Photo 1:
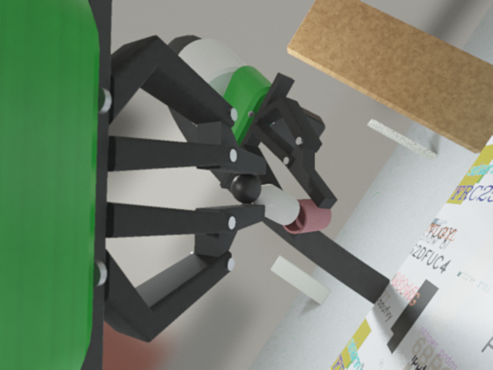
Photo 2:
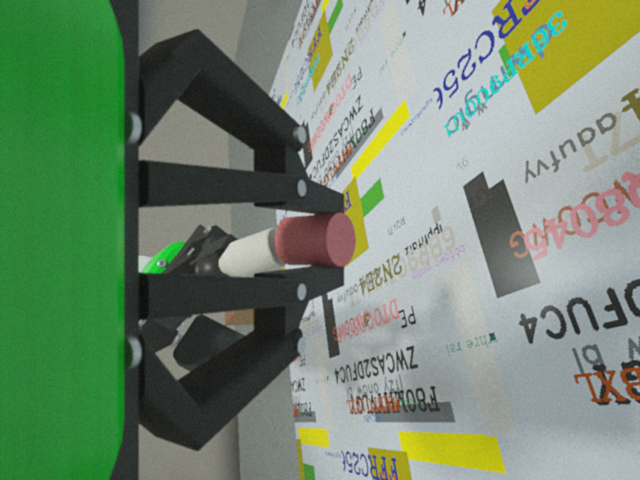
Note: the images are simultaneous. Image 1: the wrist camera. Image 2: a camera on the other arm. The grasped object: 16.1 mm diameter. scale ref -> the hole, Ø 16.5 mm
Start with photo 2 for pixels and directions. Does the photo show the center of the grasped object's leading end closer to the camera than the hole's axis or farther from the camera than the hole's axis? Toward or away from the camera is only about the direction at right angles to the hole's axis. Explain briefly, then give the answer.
Photo 2: leading end at x=278, y=247, hole at x=290, y=240
Photo 1: leading end at x=287, y=211, hole at x=292, y=216
Let g be the gap along the axis, d the offset away from photo 2's camera, and s the offset downward in photo 2
s ≈ 2.3 mm
In photo 2 it looks 4.9 mm out along the axis: 0.76 g - 0.65 d + 0.01 s = 4.9
In photo 1 it looks -3.2 mm across the axis (down is positive): 0.76 d - 0.65 s = -3.2
Solving: g = 4.5 mm, d = -2.2 mm
Answer: Closer
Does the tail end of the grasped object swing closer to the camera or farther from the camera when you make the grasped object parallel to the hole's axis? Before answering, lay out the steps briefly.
Leading end at x=278, y=247
30 mm back along its center line: x=219, y=267
If it were straight, that would be at x=228, y=247
The difference has a component of 12.7 px closer to the camera
At about 1.84 px/mm, that's 12.7 / 1.84 = 6.9 mm
Its tail end leans asin(6.9 / 30) = 13° that way, so its leading end points farther from the camera
Answer: Farther
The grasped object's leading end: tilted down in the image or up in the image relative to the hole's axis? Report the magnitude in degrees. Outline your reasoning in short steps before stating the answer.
Leading end at x=278, y=247
30 mm back along its center line: x=219, y=267
If it were straight, that would be at x=228, y=247
The difference has a component of 18.7 px down in the image
At about 2.3 px/mm, that's 18.7 / 2.3 = 8.1 mm
Its tail end leans asin(8.1 / 30) = 16° that way, so its leading end points up in the image
Answer: 16° up
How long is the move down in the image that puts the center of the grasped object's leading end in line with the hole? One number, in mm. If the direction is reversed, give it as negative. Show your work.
Leading end at x=278, y=247, hole at x=290, y=240
Gap along the axis ≈ 4.6 mm
Pushed straight in, it lands at x=287, y=246
Its miss has a component of 5.9 px down in the image
Scale that way ≈ 2.55 px/mm
Offset = 5.9 / 2.55 = 2.3 mm
Answer: -2.3
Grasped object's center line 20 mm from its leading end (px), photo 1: x=264, y=198
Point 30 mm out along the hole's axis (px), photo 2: x=239, y=242
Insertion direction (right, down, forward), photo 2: [0.80, -0.02, -0.59]
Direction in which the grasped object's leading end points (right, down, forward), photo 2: [0.88, -0.29, -0.37]
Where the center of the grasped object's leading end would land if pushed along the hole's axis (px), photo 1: x=292, y=210
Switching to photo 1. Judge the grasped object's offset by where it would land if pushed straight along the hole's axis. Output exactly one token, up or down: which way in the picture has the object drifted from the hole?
up
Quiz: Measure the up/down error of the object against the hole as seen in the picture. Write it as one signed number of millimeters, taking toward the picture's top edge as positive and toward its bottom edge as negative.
+3.2 mm
